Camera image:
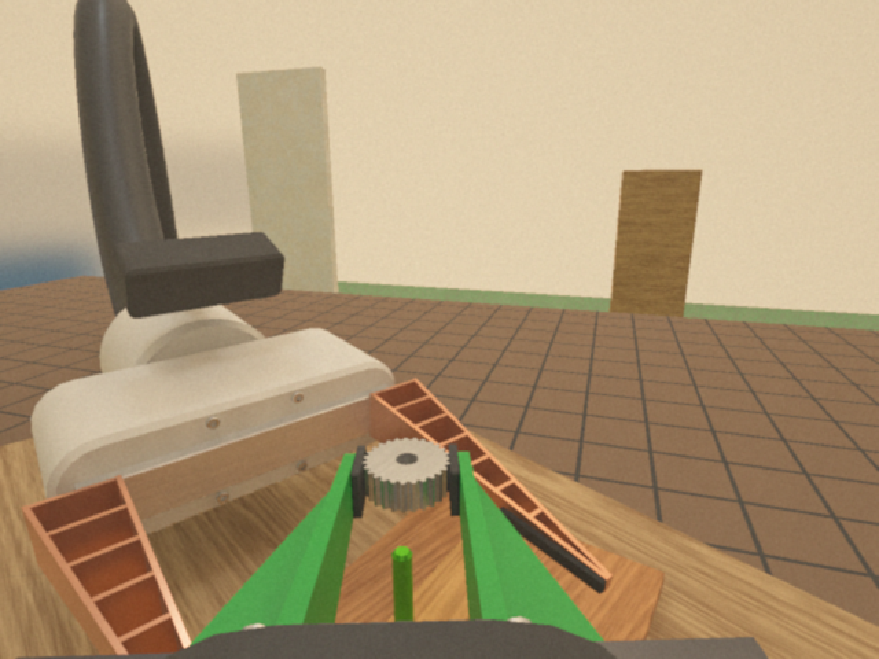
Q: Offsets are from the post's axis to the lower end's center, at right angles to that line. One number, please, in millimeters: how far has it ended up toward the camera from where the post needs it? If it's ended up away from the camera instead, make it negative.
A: -1.5 mm
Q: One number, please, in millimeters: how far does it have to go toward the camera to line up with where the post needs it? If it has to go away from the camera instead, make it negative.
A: +1.5 mm
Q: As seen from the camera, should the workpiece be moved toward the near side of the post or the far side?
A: near
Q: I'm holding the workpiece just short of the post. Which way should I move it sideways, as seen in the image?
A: Left.
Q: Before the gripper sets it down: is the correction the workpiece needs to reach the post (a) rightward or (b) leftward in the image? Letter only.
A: b
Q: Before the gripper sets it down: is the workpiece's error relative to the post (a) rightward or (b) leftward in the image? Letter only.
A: a
